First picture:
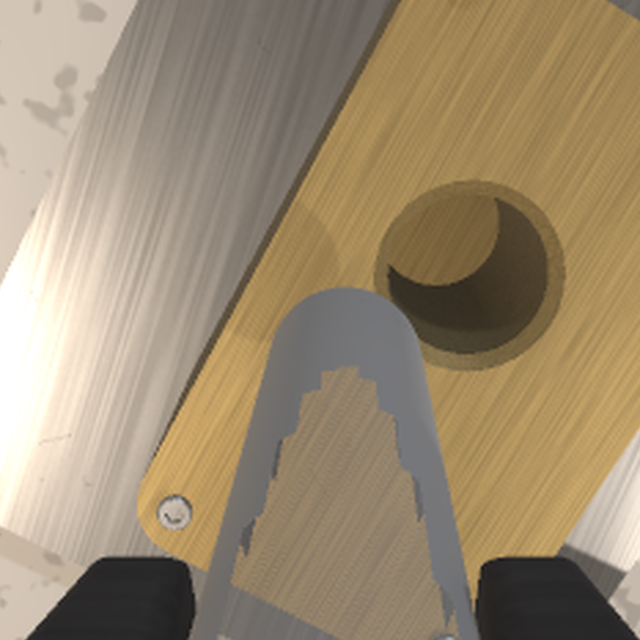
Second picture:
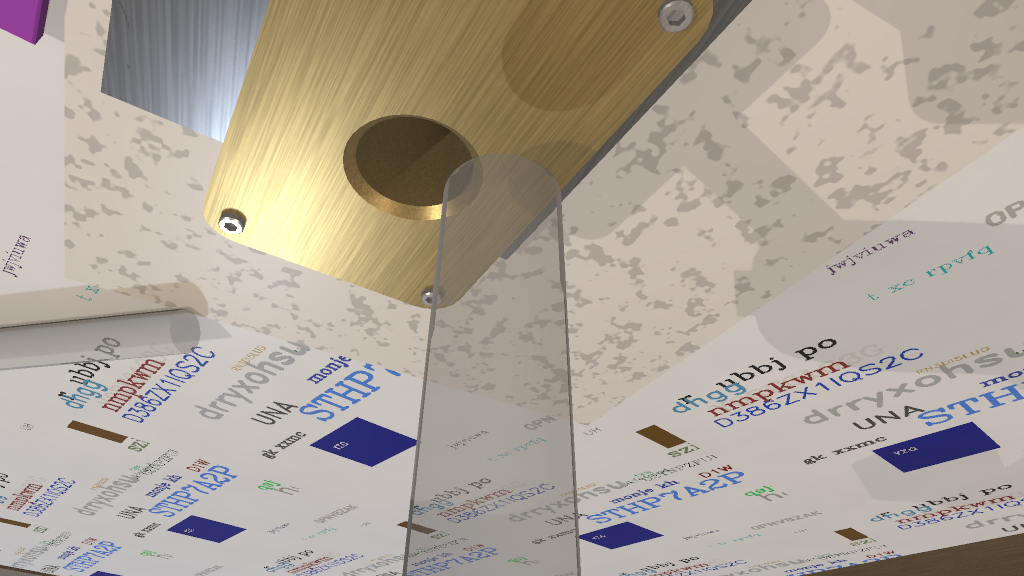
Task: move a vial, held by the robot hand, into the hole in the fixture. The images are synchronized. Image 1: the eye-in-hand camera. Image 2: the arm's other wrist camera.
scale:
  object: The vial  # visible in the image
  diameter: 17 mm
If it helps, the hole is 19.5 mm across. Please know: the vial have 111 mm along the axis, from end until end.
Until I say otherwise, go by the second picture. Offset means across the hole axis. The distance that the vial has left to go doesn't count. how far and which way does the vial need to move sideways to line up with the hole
14.0 mm left

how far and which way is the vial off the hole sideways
14.0 mm right

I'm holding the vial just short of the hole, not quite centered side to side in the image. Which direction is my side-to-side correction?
Leftward.

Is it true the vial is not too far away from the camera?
Yes

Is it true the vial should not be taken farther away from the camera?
No
